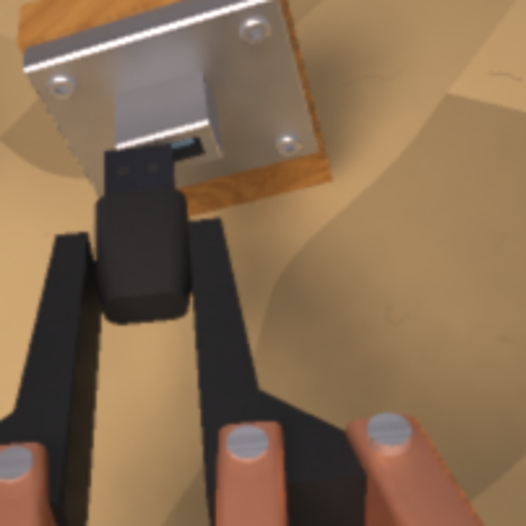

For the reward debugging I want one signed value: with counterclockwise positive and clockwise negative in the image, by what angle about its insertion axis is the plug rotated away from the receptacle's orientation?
-12°
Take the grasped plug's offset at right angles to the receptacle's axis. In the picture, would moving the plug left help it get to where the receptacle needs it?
No
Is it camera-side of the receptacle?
Yes.
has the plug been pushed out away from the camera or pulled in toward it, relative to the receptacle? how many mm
pulled in toward the camera, 2 mm
